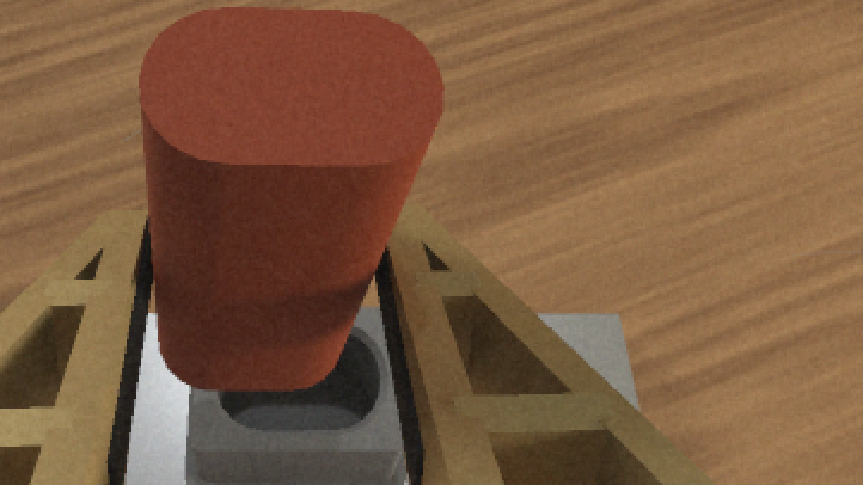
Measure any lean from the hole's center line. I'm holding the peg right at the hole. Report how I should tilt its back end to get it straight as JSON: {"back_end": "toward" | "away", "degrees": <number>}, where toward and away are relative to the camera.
{"back_end": "away", "degrees": 2}
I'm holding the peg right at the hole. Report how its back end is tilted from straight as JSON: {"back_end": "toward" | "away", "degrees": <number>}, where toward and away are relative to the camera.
{"back_end": "toward", "degrees": 2}
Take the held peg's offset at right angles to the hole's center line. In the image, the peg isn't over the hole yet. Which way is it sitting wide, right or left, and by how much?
Left, 6.2 mm
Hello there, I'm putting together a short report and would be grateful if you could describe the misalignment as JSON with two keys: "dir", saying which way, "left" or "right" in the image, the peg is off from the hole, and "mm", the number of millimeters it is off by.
{"dir": "left", "mm": 6.2}
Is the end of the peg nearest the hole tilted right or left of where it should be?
left
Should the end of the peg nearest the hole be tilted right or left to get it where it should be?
right
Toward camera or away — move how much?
1.1 mm away from the camera.
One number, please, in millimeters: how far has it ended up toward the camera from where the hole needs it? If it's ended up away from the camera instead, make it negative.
+1.1 mm
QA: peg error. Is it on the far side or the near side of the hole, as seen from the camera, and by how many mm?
Near side, 1.1 mm
